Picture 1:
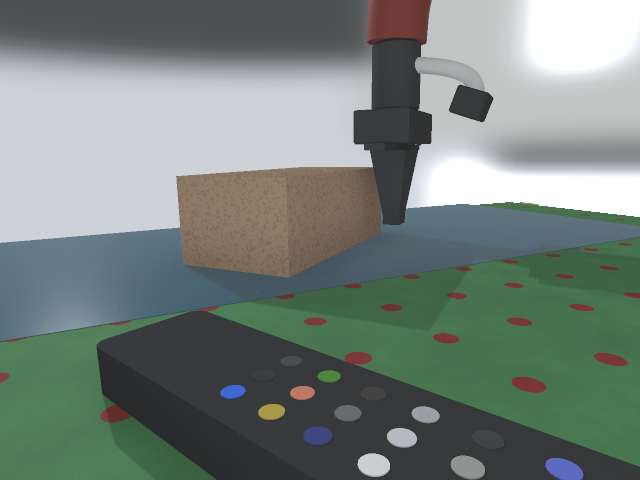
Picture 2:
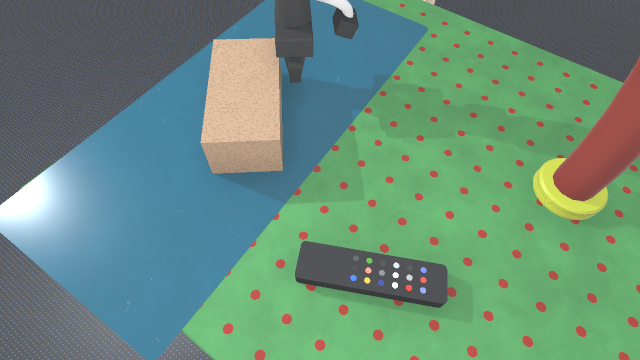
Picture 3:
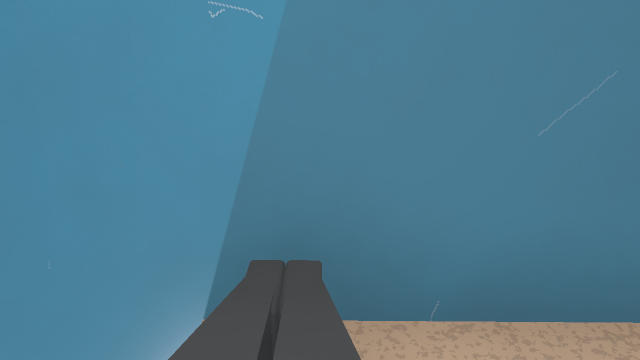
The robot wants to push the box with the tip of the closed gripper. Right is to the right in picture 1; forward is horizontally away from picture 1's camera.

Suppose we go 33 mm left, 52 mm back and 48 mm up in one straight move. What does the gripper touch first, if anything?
Nothing
